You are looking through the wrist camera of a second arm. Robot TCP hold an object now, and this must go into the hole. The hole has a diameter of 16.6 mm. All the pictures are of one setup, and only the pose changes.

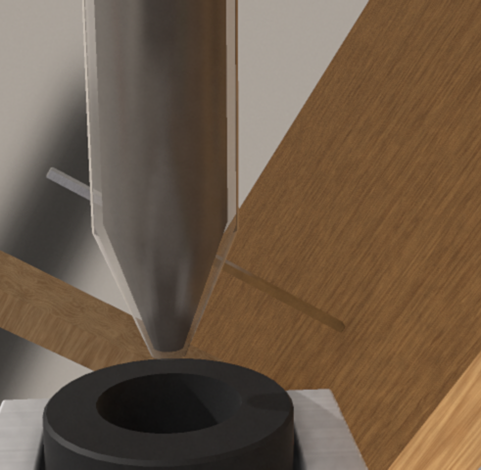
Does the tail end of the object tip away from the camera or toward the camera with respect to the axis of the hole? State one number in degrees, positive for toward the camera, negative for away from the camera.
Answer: 0

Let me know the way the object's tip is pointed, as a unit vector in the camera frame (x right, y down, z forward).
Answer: [0.01, 0.98, 0.17]

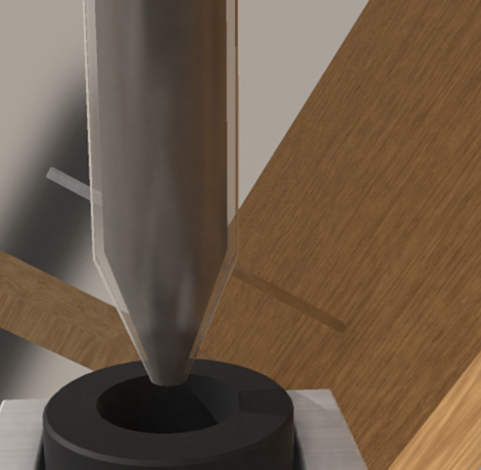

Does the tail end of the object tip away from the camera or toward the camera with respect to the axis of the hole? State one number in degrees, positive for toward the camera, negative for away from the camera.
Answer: 0

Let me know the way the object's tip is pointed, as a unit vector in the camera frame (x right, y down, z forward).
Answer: [0.01, 0.99, 0.17]

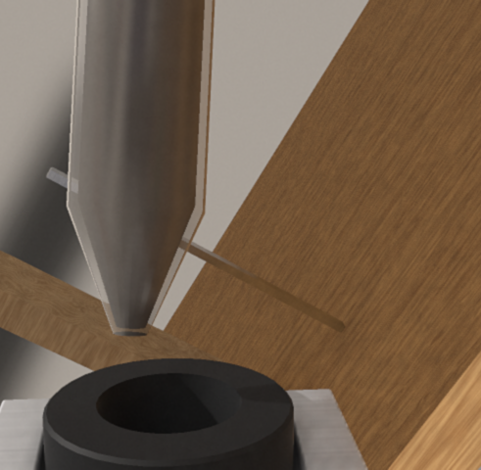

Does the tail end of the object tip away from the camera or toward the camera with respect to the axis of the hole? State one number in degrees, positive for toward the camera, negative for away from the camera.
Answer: -10

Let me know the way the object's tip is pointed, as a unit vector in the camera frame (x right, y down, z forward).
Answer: [-0.05, 1.00, -0.02]

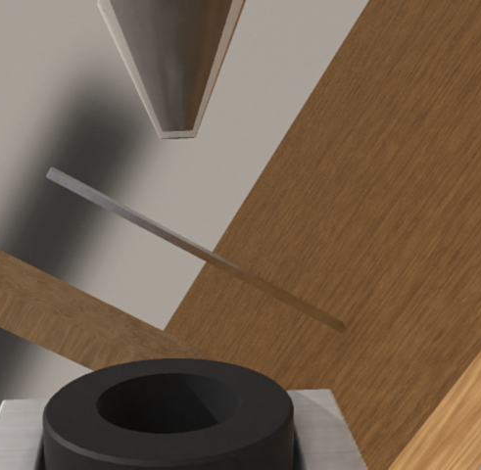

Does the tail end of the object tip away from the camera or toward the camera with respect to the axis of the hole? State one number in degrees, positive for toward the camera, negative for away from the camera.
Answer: 1

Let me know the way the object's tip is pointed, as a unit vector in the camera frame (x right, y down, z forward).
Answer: [0.04, 0.98, 0.19]

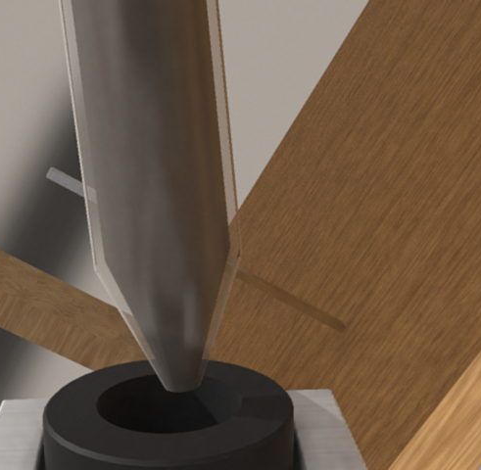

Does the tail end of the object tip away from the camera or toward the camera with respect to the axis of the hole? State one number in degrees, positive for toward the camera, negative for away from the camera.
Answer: 0

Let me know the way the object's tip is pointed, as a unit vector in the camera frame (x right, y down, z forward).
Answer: [0.10, 0.98, 0.16]

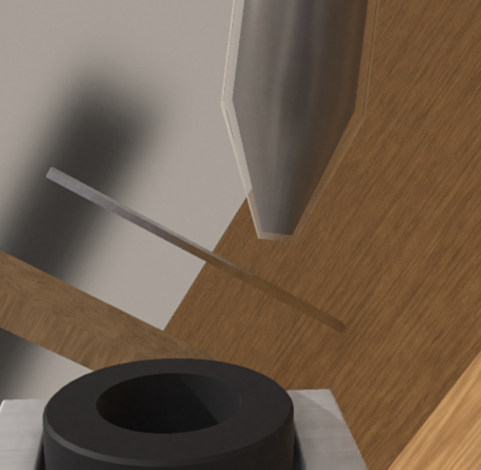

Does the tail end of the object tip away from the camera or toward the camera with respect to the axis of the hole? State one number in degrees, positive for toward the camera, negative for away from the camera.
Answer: -9

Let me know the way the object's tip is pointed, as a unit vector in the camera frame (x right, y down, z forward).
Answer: [-0.12, 0.99, 0.01]

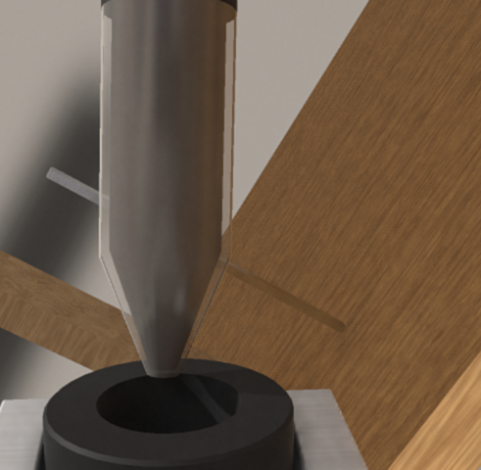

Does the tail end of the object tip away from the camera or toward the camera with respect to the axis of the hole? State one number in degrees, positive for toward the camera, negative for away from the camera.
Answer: -6

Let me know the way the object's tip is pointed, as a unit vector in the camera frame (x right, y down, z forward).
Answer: [-0.02, 1.00, 0.06]

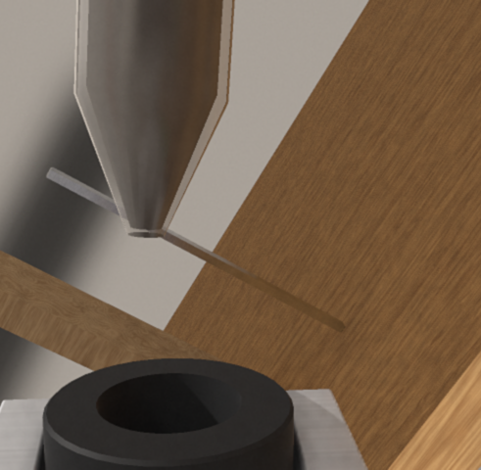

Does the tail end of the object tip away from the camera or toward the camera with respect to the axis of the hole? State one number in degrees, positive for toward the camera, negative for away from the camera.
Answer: -1

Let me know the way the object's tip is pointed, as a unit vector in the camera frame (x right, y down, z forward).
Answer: [-0.06, 0.99, 0.15]
